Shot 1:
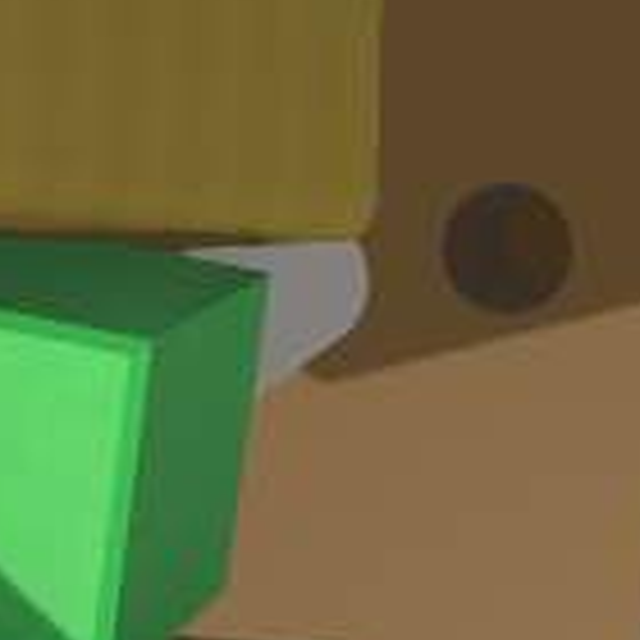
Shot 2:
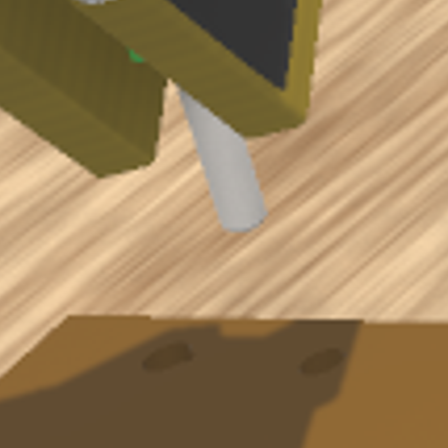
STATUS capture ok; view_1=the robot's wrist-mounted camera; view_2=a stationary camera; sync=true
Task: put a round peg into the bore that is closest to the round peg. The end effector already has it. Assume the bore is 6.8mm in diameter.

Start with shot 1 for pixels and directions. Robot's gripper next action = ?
Tilt the round peg's tail end 6° up in the image, pivoting on its tip. Move the round peg 4 mm right. Then push it straight in.
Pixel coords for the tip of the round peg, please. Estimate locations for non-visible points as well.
(301, 275)
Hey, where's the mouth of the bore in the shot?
(506, 249)
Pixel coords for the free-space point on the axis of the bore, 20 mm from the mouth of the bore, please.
(414, 268)
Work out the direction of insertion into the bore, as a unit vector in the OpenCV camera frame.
[0.34, -0.08, 0.94]
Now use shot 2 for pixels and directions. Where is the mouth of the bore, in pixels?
(321, 362)
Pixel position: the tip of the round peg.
(245, 223)
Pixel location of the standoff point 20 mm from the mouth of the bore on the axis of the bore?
(270, 242)
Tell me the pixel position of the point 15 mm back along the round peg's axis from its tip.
(215, 126)
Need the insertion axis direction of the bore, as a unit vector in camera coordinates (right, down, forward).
[0.31, 0.79, 0.53]
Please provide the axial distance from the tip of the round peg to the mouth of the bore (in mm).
25 mm
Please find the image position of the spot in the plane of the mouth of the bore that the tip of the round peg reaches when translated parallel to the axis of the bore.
(311, 376)
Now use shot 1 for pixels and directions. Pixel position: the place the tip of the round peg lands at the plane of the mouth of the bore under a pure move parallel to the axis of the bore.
(434, 250)
